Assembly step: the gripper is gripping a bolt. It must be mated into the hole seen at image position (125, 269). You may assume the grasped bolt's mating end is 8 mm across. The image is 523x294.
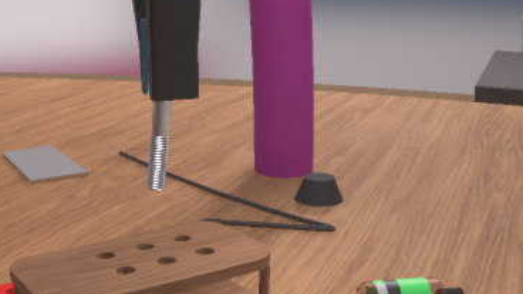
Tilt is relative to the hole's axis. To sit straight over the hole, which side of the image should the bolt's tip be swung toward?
Right
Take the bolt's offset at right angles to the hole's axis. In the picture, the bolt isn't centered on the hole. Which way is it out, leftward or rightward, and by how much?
Rightward, 14.2 mm
